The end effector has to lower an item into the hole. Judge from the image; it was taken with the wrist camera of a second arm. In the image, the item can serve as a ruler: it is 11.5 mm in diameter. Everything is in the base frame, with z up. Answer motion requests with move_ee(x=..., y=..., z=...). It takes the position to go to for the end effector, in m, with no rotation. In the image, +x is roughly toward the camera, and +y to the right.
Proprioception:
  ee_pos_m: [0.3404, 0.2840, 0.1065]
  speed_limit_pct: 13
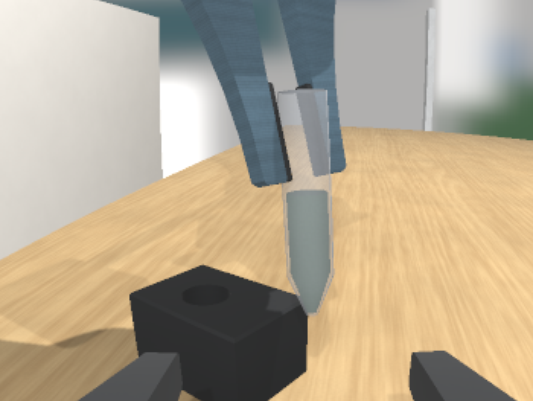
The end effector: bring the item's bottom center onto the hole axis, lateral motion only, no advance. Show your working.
Now at [0.3404, 0.2840, 0.1065]
Move by [-0.0168, -0.0306, 0.0000]
x: 0.3404 - 0.0168 = 0.3236
y: 0.2840 - 0.0306 = 0.2534
z: 0.1065 + 0.0000 = 0.1065
So: move_ee(x=0.3236, y=0.2534, z=0.1065)
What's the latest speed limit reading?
13%
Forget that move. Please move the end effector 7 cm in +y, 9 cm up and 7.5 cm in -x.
move_ee(x=0.2654, y=0.3540, z=0.1965)
